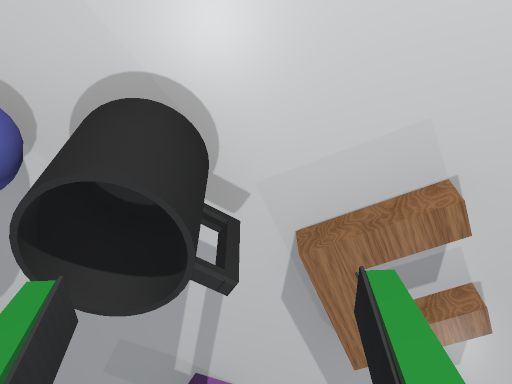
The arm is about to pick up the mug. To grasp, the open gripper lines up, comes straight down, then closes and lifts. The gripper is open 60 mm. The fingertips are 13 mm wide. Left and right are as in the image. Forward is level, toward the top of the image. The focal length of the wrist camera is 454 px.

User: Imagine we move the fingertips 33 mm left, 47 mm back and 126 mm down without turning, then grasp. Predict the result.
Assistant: It's held firmly, and lifts cleanly.

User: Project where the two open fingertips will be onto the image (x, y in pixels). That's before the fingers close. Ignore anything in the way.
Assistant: (109, 183) and (229, 179)

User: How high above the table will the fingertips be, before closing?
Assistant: 62 mm
